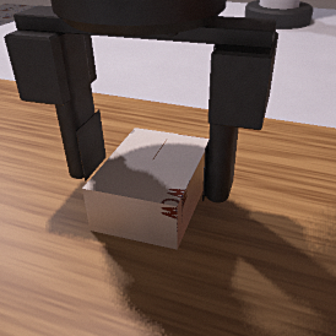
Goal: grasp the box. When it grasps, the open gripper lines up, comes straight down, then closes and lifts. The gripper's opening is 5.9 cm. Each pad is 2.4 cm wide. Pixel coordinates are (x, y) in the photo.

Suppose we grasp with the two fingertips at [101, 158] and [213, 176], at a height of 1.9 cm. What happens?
It's held firmly, and lifts cleanly.
